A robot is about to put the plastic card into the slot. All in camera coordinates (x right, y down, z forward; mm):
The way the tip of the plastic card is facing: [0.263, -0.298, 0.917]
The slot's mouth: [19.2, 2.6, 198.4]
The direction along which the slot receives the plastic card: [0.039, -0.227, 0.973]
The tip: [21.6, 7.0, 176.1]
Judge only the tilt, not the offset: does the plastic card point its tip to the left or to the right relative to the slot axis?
Right

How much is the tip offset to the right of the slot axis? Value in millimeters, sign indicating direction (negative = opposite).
3.3

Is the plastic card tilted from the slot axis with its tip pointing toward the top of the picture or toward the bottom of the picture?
Up

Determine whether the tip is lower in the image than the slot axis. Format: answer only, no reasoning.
No
